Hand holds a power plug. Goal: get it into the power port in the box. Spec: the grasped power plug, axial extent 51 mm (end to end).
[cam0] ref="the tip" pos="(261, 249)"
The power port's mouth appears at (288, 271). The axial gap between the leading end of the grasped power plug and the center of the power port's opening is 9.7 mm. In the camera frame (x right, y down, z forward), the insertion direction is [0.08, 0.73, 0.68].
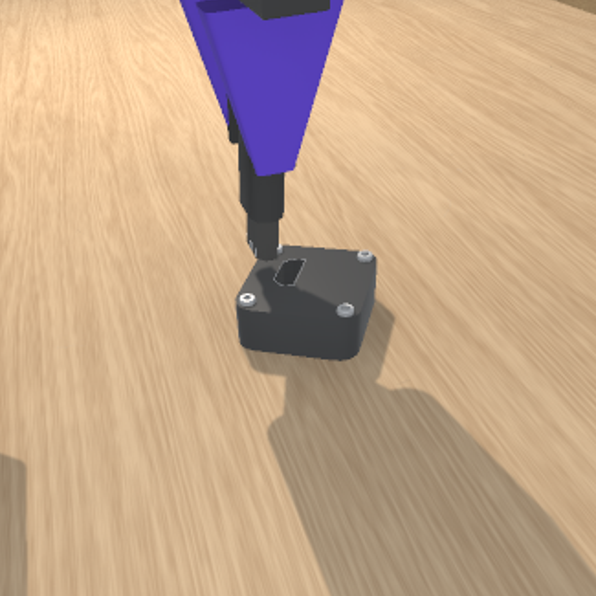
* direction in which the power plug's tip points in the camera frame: [0.02, 0.72, 0.69]
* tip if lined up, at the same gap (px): (288, 250)
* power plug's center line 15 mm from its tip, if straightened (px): (258, 213)
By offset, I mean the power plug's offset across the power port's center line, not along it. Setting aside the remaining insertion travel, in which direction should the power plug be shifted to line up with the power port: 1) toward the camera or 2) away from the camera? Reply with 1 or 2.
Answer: 1
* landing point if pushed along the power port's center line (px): (262, 270)
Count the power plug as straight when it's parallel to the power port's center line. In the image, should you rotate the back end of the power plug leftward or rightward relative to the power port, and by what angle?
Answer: Leftward, 3°
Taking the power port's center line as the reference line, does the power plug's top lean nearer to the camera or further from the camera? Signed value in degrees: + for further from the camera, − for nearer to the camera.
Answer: -1
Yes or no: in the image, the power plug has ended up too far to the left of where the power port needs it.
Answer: Yes
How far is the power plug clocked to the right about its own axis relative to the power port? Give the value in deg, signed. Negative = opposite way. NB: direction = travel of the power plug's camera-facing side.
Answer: +32
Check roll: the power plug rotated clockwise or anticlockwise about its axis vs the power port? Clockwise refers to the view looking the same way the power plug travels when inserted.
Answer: anticlockwise
